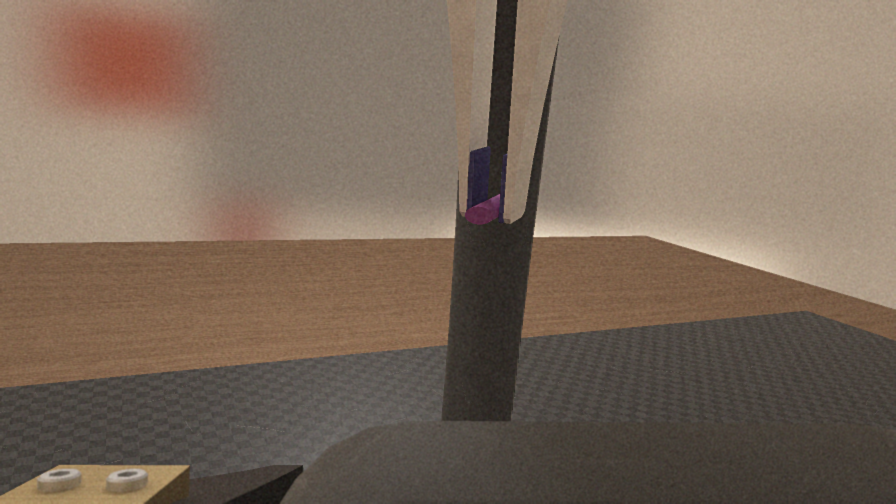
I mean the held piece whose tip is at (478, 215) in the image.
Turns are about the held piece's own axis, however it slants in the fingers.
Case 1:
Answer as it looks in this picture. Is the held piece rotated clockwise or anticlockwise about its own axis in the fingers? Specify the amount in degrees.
anticlockwise, 7°

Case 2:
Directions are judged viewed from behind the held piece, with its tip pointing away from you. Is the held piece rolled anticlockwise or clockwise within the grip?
clockwise

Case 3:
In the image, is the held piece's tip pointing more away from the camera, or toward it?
toward

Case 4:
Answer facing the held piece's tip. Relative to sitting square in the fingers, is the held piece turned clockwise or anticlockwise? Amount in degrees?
anticlockwise, 7°

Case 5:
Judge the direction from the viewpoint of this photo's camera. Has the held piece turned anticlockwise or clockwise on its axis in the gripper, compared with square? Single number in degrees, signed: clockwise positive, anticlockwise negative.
-7
